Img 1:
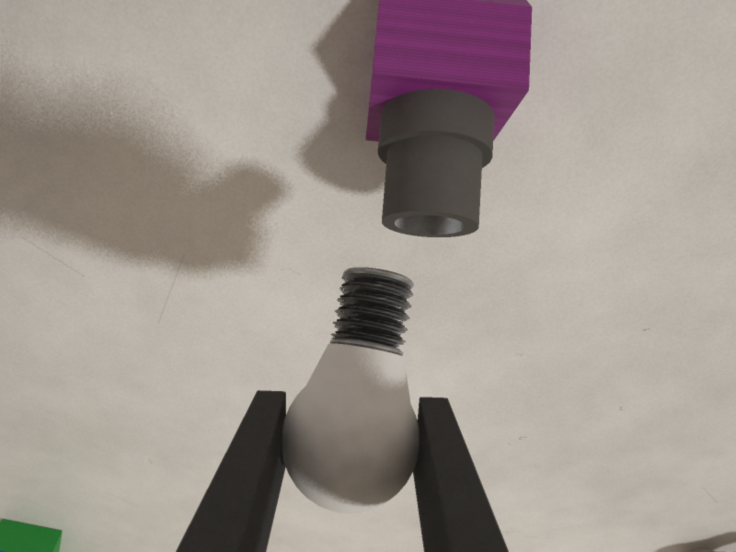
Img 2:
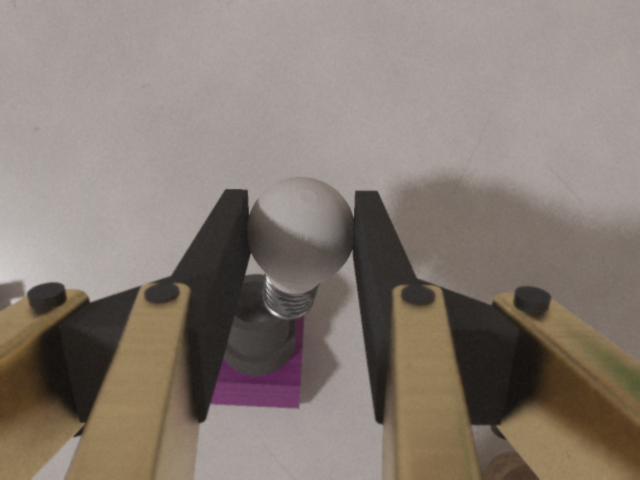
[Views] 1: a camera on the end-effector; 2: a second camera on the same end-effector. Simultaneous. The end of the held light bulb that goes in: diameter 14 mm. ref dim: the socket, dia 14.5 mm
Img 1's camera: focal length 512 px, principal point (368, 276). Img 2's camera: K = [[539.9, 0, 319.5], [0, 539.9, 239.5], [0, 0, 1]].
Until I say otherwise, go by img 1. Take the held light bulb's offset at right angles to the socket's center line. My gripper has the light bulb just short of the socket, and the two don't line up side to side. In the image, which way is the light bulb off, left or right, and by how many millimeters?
Left, 9.1 mm
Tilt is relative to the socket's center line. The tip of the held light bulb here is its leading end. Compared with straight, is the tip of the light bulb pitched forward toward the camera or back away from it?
The tip is pitched back away from the camera.
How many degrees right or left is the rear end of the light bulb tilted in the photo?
5° left.
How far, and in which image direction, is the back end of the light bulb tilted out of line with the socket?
5° to the left
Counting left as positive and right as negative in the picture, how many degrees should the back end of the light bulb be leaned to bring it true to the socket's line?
-5°
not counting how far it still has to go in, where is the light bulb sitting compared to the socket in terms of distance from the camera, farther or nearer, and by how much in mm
nearer, 7.5 mm
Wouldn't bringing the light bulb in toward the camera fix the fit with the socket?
No
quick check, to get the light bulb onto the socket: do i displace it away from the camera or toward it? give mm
away from the camera, 7.5 mm
